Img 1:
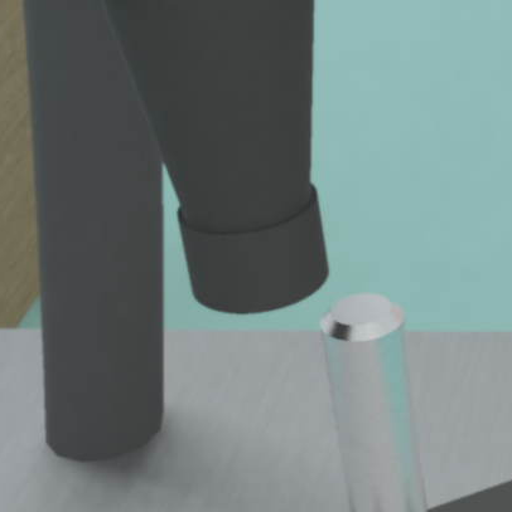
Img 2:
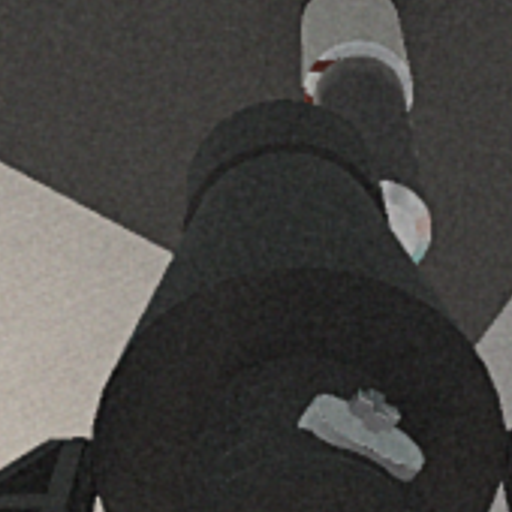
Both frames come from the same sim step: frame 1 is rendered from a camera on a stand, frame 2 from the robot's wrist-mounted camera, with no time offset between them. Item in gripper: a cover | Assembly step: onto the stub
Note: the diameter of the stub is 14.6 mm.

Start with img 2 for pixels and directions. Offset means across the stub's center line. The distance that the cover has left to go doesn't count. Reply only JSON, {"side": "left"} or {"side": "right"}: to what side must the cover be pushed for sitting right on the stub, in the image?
{"side": "right"}
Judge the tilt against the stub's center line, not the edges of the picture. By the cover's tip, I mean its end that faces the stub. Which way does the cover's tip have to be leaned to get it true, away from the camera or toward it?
Toward
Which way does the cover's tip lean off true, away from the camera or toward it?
Away
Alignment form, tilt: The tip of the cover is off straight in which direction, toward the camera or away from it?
The tip is off straight by 1.6° away from the camera.
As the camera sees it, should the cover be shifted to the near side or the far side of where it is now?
the far side
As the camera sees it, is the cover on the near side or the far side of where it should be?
the near side
